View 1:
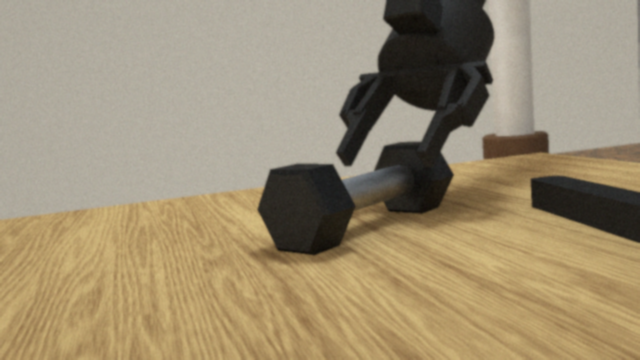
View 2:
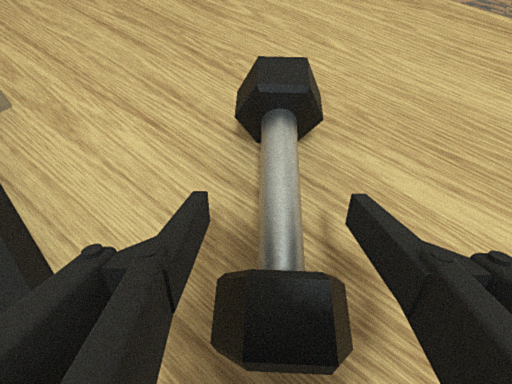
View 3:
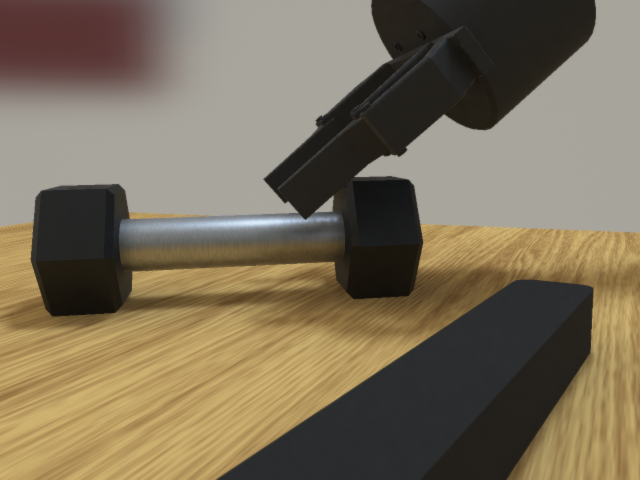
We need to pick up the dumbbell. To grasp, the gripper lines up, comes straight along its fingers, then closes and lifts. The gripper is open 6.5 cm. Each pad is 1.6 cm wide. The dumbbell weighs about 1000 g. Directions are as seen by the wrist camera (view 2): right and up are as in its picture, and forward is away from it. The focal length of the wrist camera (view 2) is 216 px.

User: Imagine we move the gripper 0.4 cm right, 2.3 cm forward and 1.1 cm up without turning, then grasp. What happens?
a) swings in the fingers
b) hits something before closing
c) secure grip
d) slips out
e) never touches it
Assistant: c

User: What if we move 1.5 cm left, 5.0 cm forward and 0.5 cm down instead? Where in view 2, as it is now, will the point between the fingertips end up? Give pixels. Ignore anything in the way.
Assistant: (248, 210)

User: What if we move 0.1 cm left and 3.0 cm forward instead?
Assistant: (271, 204)

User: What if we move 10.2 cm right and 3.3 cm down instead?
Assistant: (496, 278)

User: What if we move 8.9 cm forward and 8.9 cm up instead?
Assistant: (267, 99)

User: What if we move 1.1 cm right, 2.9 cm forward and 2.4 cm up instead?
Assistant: (291, 164)

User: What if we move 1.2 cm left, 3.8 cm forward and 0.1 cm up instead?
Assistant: (253, 202)
